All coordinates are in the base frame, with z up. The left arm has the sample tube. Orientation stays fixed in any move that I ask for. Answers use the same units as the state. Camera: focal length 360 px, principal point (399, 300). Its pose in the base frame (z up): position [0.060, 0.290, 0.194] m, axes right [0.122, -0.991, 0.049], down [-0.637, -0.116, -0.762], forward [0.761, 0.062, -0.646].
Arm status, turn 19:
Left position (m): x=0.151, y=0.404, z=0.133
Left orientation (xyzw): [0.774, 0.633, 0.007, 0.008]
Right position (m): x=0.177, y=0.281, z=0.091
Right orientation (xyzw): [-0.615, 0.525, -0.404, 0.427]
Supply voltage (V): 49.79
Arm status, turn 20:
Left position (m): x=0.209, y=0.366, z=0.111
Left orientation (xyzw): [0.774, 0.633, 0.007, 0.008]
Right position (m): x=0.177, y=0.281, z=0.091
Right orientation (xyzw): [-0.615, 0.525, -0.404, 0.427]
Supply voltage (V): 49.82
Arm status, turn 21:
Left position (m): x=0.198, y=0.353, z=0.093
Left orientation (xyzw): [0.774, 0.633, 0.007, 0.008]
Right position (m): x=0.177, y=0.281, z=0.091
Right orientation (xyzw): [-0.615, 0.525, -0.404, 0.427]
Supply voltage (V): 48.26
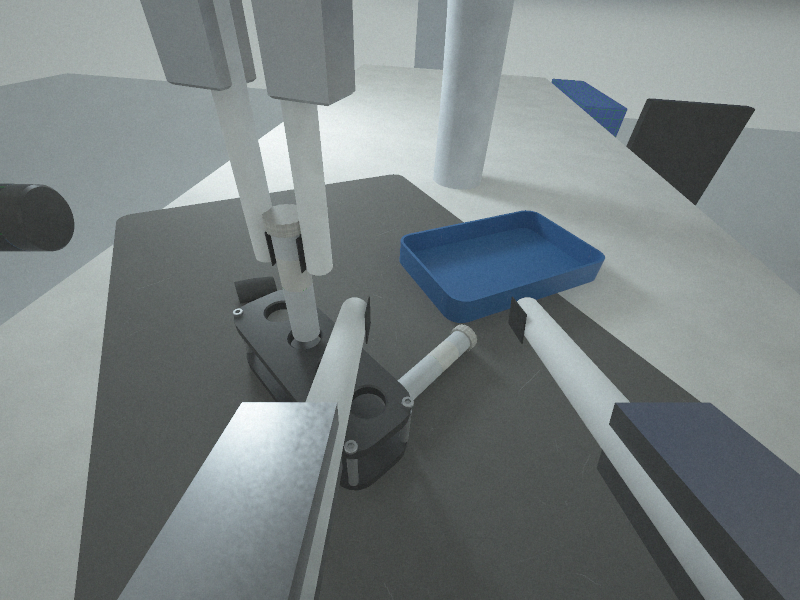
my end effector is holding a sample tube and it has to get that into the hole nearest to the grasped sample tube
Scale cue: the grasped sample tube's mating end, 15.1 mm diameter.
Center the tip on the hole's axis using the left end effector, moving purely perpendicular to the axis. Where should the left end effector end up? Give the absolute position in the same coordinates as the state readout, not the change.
x=0.198, y=0.354, z=0.093
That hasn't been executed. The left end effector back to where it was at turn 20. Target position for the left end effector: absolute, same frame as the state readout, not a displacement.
x=0.209, y=0.366, z=0.111
